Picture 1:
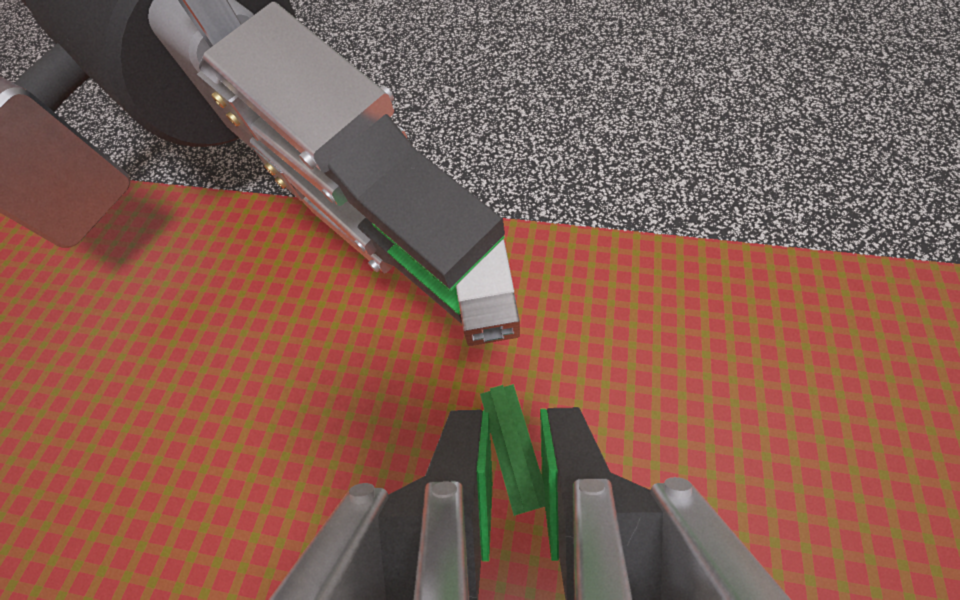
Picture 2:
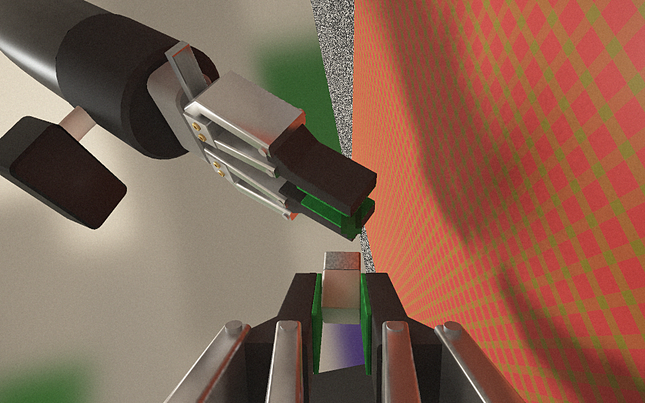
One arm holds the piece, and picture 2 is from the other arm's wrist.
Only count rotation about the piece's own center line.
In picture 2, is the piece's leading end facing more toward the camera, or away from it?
Toward
